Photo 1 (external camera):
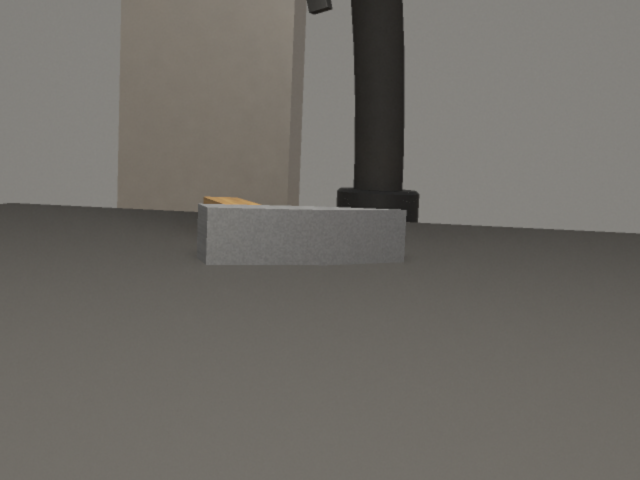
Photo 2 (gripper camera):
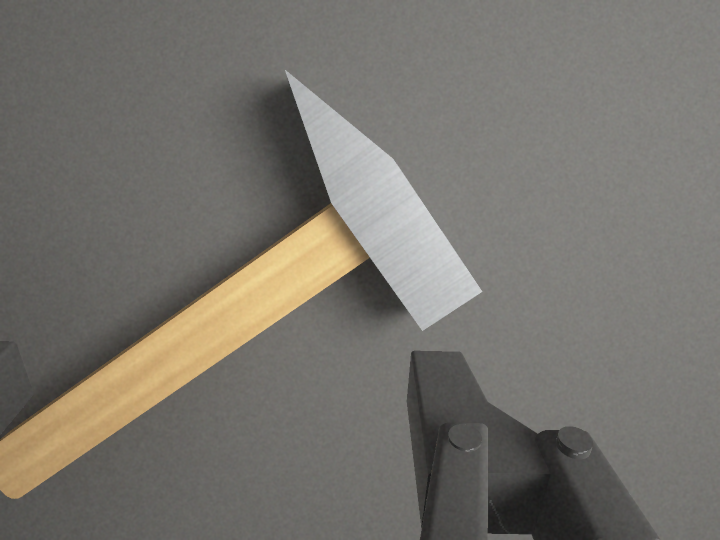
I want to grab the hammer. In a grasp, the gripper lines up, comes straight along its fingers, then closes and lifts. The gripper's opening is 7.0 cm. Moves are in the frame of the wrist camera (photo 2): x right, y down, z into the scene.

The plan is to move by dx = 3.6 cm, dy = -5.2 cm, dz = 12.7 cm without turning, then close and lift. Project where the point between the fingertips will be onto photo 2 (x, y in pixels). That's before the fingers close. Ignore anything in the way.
(383, 192)

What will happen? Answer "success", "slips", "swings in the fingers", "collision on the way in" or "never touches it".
swings in the fingers
